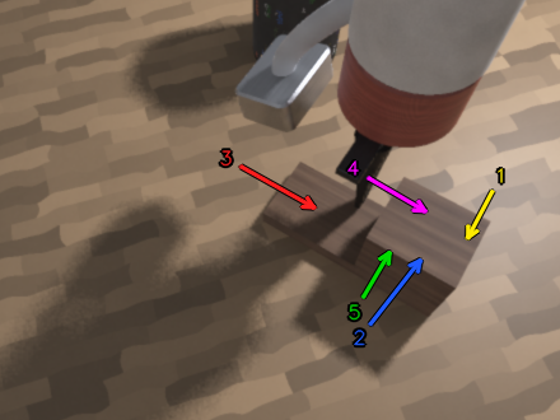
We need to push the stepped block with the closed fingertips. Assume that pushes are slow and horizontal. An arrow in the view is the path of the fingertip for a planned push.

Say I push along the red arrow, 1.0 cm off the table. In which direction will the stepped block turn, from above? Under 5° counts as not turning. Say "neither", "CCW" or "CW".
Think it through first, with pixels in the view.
The push goes from [241, 166] to [313, 207].
In the view, it goes mostly right.
The center of mass is at [395, 240]. Projected to the push's height, it's at [390, 249].
The push's line passes through the center of mass.
Pushing right, through the center of mass, slides it with almost no turn.
Answer: neither
